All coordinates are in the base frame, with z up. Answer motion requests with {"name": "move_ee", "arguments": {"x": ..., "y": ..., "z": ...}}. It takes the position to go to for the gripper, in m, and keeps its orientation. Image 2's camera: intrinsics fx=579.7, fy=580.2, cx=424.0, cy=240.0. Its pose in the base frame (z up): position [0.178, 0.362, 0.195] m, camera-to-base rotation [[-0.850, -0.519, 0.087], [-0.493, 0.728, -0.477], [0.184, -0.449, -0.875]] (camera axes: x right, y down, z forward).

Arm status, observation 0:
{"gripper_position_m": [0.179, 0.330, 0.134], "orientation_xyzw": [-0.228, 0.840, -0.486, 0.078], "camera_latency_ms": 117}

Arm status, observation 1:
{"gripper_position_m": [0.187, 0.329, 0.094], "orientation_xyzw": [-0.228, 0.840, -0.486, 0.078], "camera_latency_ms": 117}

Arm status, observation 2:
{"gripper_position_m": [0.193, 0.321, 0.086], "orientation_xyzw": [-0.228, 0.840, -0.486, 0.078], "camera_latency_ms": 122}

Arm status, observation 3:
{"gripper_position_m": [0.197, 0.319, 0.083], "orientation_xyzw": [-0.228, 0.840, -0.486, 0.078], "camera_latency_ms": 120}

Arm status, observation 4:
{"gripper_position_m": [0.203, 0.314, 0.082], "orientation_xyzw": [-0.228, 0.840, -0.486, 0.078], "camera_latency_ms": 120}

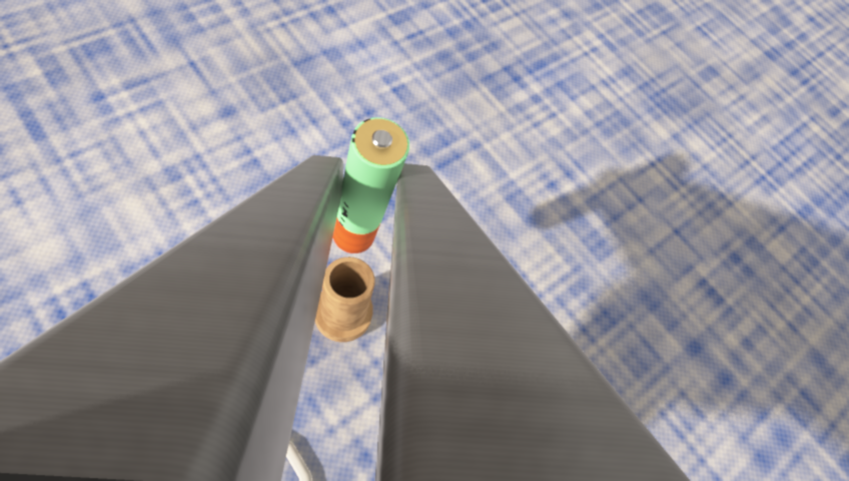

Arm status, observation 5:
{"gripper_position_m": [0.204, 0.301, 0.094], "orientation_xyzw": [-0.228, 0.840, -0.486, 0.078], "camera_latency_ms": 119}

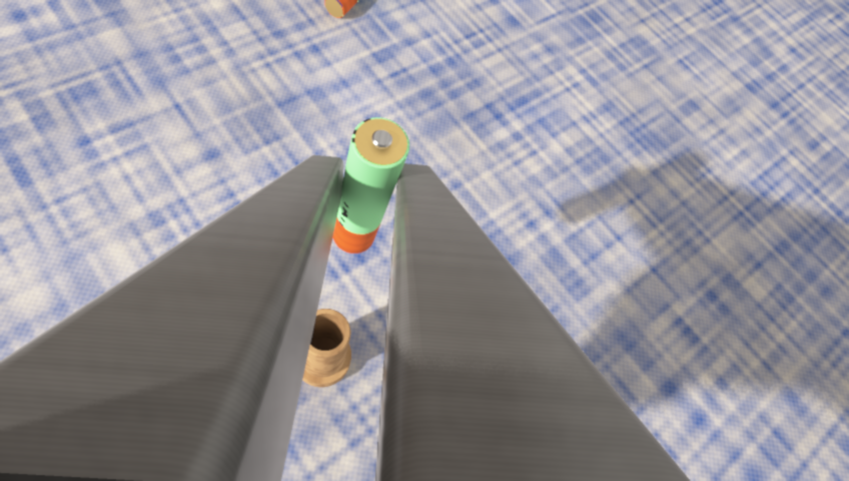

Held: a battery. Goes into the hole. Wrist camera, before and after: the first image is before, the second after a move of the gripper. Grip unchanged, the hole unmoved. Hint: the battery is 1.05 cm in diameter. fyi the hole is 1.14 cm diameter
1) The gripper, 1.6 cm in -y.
{"name": "move_ee", "arguments": {"x": 0.204, "y": 0.285, "z": 0.094}}
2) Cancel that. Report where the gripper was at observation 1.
[0.187, 0.329, 0.094]
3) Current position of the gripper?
[0.204, 0.301, 0.094]
